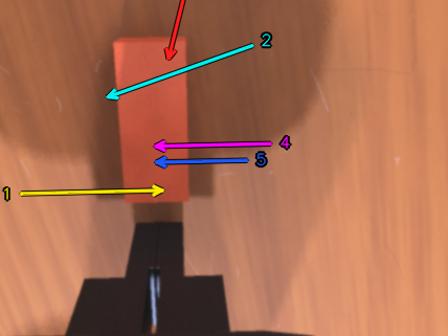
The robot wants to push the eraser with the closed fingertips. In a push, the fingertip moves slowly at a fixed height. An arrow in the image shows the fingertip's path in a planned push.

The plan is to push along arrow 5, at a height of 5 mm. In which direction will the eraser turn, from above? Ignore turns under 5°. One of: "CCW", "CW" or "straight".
CW
